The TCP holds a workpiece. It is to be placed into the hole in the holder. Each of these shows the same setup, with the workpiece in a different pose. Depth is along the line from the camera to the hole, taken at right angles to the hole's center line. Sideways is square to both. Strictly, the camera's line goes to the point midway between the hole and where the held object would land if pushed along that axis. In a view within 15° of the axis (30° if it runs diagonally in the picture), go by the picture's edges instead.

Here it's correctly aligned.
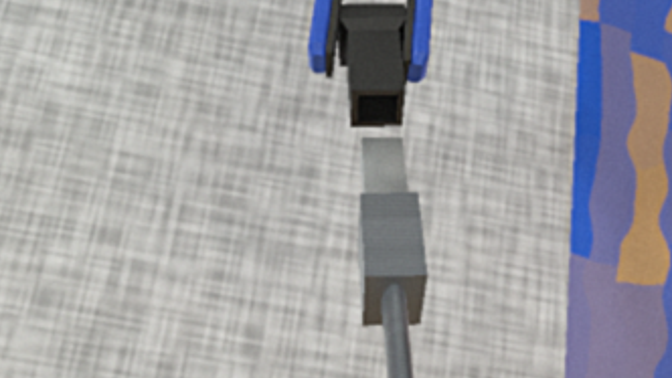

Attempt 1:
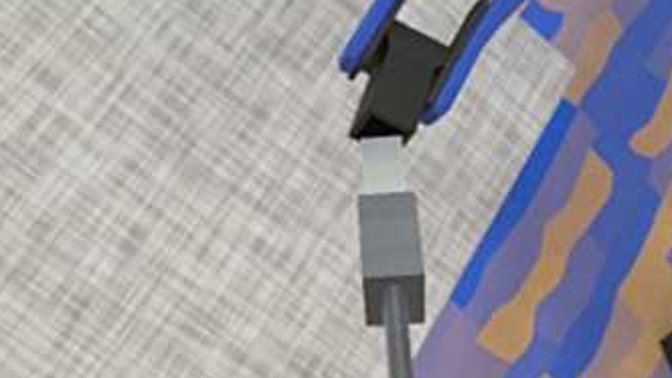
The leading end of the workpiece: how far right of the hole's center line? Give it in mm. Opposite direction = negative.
0.9
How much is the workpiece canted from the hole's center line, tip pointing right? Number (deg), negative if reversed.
-16.9
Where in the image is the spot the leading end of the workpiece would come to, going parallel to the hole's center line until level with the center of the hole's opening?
(389, 124)
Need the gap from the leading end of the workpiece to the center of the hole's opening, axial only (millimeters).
6.3 mm

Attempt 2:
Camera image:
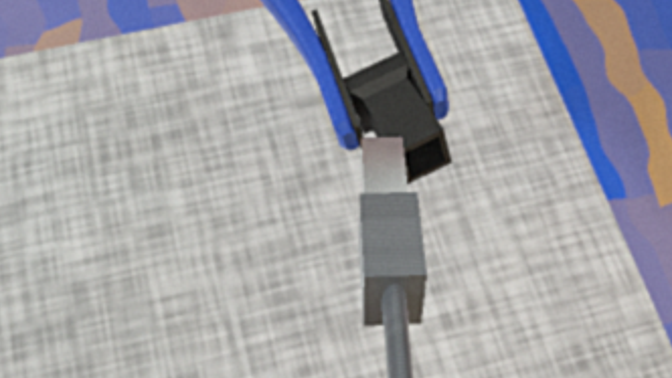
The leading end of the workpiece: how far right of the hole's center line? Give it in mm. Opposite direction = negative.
-5.8
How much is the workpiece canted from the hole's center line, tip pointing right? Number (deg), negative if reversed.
20.0
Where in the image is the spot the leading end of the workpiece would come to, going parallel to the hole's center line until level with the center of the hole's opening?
(375, 141)
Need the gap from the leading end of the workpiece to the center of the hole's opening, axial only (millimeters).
2.3 mm

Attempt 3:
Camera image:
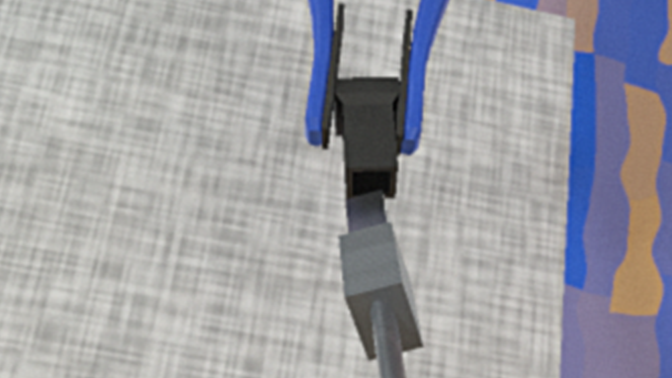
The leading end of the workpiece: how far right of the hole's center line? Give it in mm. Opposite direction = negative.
-1.0
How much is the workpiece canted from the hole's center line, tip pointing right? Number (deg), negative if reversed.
-2.8
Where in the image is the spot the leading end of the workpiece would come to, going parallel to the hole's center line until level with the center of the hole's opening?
(366, 186)
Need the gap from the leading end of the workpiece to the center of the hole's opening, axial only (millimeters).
5.2 mm

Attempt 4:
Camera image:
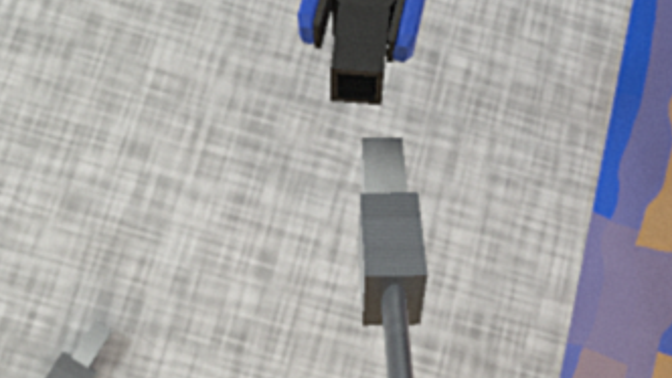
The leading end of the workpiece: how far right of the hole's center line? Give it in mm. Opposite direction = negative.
5.4
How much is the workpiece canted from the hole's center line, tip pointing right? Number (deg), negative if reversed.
-7.2
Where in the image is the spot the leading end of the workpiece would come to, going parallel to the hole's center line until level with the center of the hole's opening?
(386, 88)
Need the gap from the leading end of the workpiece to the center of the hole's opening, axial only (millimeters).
13.7 mm

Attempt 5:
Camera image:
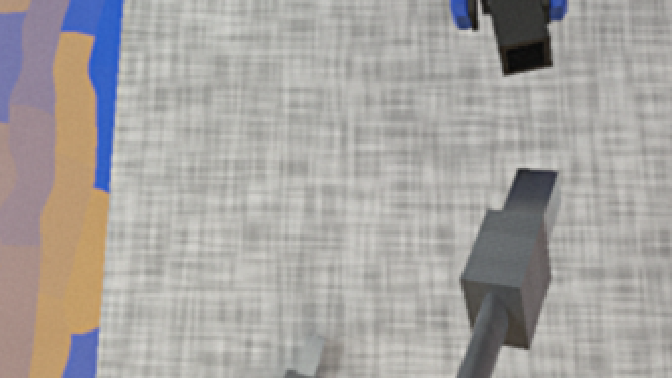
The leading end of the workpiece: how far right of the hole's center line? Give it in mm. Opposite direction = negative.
-2.7
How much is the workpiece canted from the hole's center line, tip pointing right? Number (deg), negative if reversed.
20.6
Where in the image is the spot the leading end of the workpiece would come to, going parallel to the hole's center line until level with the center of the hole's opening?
(511, 56)
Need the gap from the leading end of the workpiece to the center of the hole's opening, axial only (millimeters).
28.5 mm

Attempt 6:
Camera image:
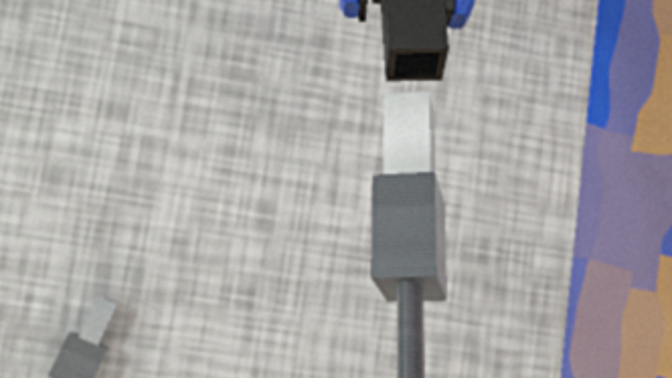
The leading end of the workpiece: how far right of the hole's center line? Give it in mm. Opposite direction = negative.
-1.6
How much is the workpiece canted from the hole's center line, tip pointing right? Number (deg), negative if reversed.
3.8
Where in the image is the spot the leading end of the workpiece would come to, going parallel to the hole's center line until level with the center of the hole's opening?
(405, 56)
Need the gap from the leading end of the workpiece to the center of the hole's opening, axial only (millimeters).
8.6 mm

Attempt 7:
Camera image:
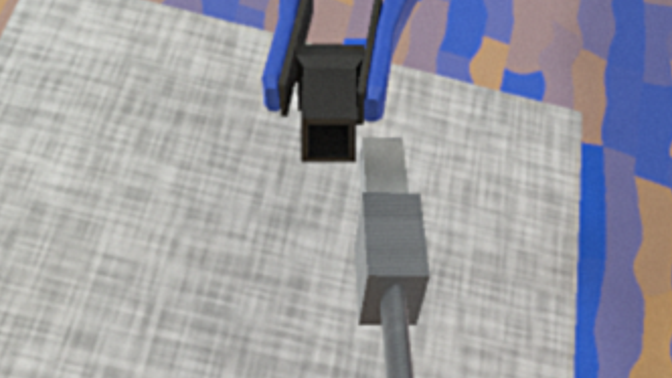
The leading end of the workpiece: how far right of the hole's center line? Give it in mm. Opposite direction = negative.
9.0
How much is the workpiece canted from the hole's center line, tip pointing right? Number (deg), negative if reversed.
-2.1
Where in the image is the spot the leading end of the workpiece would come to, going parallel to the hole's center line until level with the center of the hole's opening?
(380, 146)
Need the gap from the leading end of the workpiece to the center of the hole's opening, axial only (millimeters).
1.0 mm
